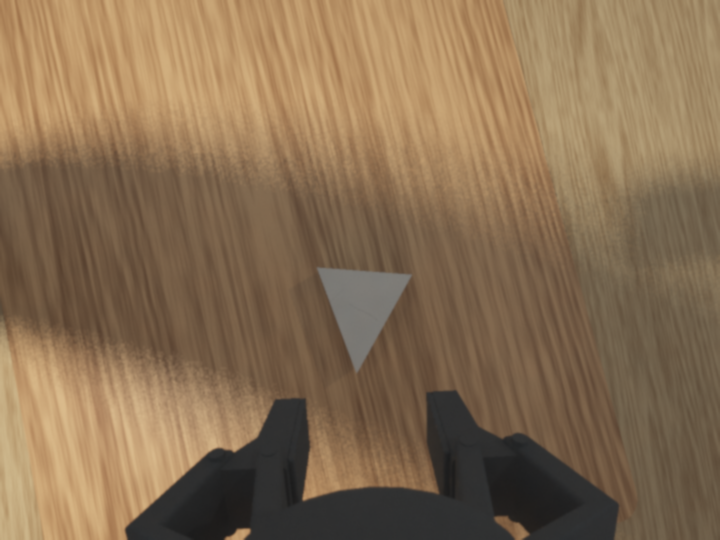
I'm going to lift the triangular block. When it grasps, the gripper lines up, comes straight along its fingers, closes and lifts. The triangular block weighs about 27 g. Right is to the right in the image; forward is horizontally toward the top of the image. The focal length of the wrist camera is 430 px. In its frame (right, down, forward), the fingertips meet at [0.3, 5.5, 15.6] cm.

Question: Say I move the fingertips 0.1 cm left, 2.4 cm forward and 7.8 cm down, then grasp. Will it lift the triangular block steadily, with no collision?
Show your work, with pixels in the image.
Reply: Open fingertips: [323, 337] and [401, 333]
Their height above the table: 1.1 cm
Way in: clear.
The fingers overlap it by 1.5 cm from their tips.
Width at the pads: 2.6 cm
Once gripped, the pads press on it about 25° from head-on.
Weight: about 27 g
Center of mass: [361, 304]
The pads can hold that.
Answer: Yes.

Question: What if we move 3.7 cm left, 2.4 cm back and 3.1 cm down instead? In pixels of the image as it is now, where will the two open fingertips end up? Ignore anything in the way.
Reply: [231, 459] and [330, 454]

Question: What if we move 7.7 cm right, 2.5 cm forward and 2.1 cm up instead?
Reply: [541, 362] and [676, 355]
